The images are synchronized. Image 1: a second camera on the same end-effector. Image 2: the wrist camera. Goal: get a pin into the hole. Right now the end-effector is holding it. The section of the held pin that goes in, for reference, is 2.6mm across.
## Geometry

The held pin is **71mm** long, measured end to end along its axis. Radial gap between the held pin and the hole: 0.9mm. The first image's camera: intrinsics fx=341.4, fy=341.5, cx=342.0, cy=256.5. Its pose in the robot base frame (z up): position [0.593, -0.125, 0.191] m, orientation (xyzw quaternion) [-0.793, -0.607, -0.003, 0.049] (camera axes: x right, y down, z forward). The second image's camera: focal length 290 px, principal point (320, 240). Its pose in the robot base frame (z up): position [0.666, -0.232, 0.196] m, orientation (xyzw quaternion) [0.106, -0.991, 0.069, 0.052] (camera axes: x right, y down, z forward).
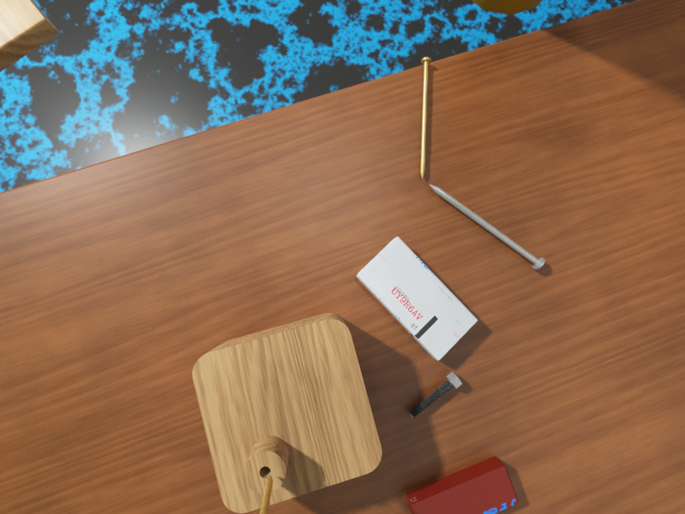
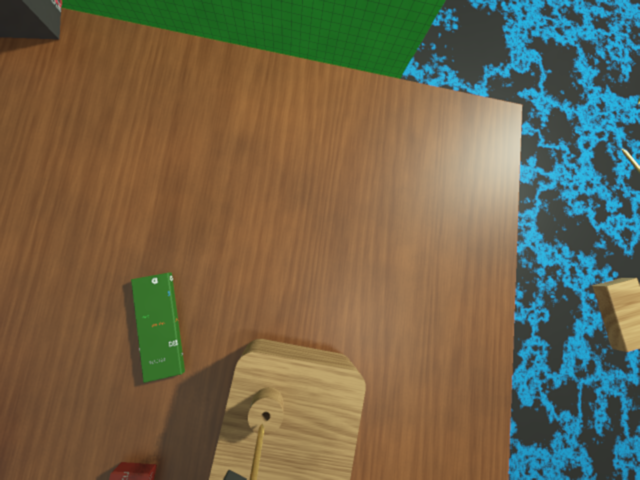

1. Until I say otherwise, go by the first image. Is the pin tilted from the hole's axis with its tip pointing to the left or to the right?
left
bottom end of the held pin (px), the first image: (270, 475)
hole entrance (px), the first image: (265, 472)
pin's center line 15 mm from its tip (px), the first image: (266, 499)
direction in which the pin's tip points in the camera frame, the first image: [-0.11, 0.08, 0.99]
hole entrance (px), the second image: (265, 416)
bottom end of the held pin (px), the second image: (262, 423)
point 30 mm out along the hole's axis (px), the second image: (260, 454)
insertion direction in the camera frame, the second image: [-0.12, 0.13, 0.99]
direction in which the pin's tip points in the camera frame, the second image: [-0.11, 0.08, 0.99]
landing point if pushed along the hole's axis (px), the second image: (262, 421)
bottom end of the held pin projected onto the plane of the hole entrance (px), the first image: (271, 472)
